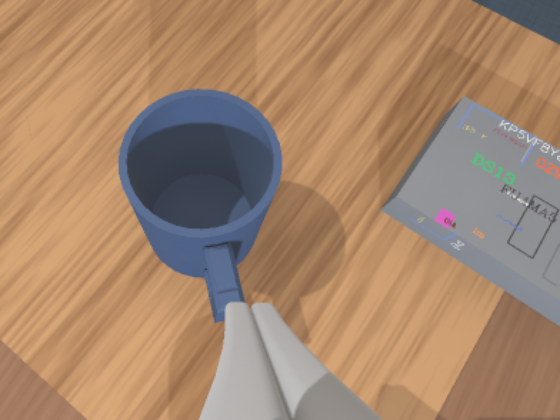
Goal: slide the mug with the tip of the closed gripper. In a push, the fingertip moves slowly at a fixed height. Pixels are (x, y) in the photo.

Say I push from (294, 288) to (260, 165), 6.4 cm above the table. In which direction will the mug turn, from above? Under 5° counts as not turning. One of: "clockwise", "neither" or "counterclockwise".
counterclockwise

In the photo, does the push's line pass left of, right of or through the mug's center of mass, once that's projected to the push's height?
Right of it

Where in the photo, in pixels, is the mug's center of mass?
(203, 211)
